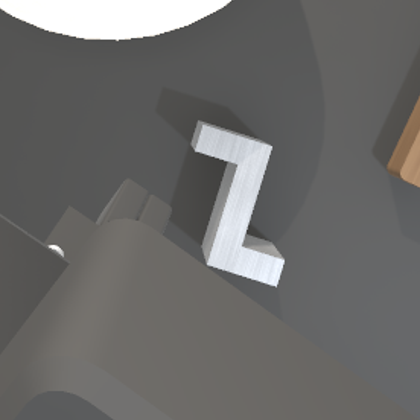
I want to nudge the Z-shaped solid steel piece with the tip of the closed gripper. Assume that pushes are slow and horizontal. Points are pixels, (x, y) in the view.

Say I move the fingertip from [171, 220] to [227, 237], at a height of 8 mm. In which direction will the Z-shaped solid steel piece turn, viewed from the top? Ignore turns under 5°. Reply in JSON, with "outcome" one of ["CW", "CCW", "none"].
{"outcome": "CCW"}
